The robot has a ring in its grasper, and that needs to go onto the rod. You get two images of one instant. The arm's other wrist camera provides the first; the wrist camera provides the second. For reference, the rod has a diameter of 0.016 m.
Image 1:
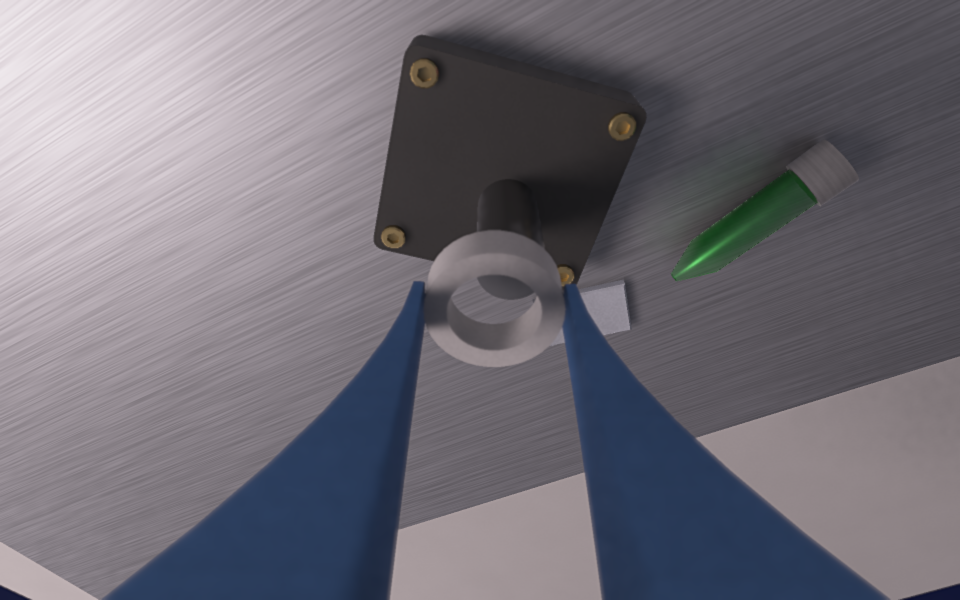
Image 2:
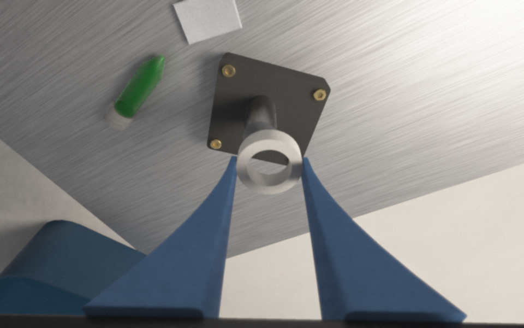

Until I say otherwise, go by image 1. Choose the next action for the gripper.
Shift the ring 4.0 mm to the right and 3.3 mm away from the viewer. Then push it straight on.
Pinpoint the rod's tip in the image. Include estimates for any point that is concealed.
(511,270)
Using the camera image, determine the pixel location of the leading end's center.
(493,288)
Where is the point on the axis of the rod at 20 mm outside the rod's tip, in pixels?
(515,324)
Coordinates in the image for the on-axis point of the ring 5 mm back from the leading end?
(494,303)
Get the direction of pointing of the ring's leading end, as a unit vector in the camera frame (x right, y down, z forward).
[0.01, -0.58, 0.82]
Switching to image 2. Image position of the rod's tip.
(259,137)
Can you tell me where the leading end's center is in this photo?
(269,157)
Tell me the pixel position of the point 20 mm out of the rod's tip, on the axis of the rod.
(259,161)
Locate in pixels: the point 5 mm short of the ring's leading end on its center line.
(269,163)
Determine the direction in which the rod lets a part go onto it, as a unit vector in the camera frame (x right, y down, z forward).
[0.01, -0.57, 0.82]
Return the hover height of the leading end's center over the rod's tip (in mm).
12.1 mm
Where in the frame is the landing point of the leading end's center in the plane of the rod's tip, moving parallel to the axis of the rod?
(268,143)
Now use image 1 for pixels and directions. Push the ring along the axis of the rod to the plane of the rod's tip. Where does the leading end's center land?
(493,258)
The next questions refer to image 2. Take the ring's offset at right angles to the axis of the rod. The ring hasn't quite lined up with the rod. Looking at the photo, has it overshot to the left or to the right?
It has overshot to the right.
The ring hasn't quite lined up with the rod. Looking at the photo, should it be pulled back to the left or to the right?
It should be pulled back to the left.
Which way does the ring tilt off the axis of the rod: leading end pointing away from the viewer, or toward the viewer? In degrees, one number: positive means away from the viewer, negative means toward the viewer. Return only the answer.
+1
